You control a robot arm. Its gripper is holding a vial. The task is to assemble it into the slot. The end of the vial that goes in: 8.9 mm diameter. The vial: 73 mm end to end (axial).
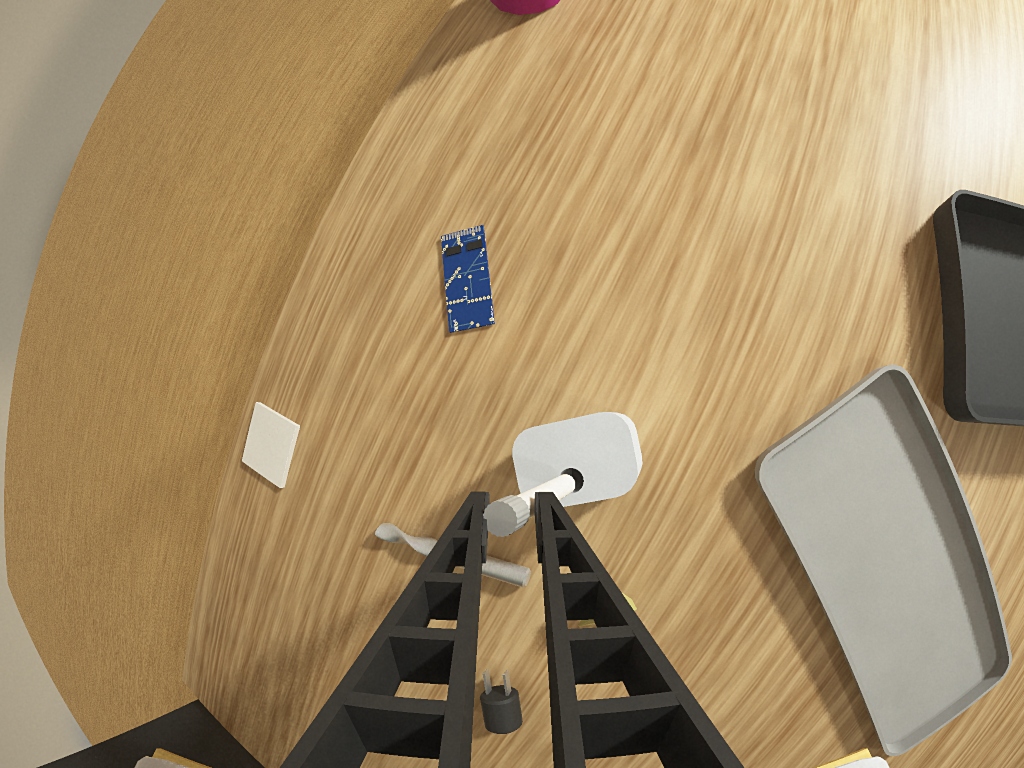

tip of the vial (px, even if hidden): (565, 484)
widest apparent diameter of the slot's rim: 26 px
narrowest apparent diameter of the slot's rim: 25 px
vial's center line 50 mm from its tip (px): (527, 505)
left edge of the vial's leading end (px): (557, 483)
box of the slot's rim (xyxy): [558, 467, 583, 493]
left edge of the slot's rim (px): (558, 480)
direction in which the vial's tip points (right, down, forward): [0.37, 0.05, 0.93]
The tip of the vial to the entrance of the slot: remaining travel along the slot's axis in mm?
Hard to tell when looking along the axis: roughly 0 to 23 mm. A side view would help.
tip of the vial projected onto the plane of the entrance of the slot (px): (569, 482)
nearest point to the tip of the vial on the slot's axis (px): (568, 482)
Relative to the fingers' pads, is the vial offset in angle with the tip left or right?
right
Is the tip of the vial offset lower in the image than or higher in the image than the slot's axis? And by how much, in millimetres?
lower, 0.6 mm
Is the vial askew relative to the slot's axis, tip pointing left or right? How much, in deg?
right, 4°
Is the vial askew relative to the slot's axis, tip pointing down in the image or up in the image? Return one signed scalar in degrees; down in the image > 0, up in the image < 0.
-1
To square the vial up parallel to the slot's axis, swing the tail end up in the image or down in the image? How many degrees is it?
up, 1°
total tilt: 4°
